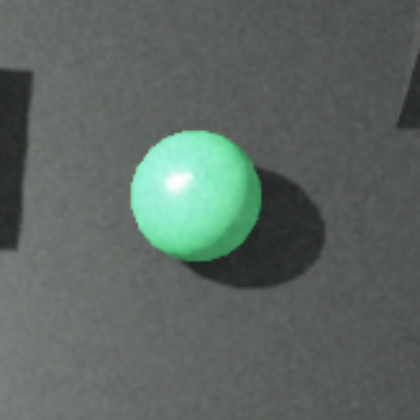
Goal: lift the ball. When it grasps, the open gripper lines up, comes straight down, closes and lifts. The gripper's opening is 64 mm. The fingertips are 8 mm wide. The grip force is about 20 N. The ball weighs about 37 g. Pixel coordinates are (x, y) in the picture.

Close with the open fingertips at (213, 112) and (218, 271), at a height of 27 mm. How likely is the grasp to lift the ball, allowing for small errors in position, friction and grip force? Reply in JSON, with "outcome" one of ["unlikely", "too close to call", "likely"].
{"outcome": "likely"}
